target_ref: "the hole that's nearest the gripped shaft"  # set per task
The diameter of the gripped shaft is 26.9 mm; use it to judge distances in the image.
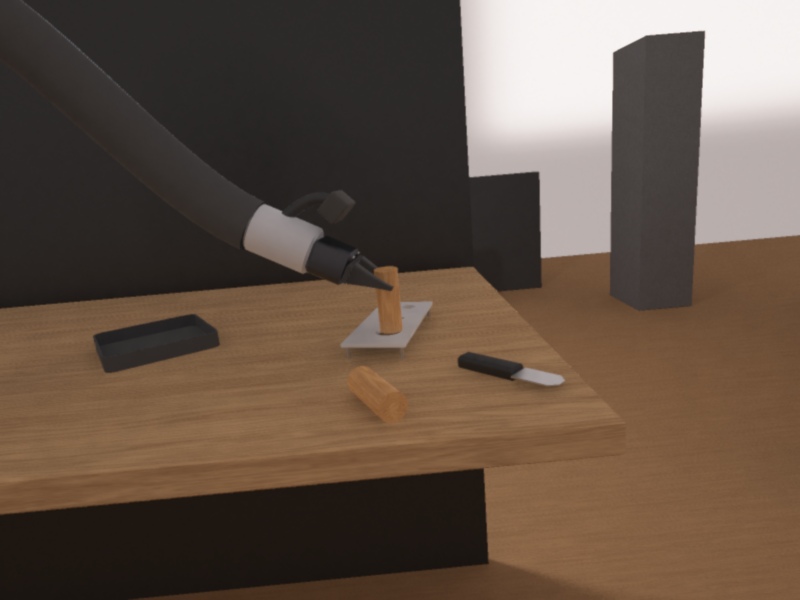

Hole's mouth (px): (388, 331)
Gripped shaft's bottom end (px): (391, 329)
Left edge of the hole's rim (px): (377, 332)
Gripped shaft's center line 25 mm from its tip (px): (389, 309)
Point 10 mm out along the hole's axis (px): (387, 323)
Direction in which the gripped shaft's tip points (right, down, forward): [0.09, 0.95, 0.29]
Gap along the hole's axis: 2.0 mm
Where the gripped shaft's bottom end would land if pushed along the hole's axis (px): (391, 331)

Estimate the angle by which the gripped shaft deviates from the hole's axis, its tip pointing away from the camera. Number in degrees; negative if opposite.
3

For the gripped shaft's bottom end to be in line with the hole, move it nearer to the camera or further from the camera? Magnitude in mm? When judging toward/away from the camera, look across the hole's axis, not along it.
Can't tell exactly from this view: probably between 7.0 mm nearer and 10.0 mm further. A closer look or another angle would help.
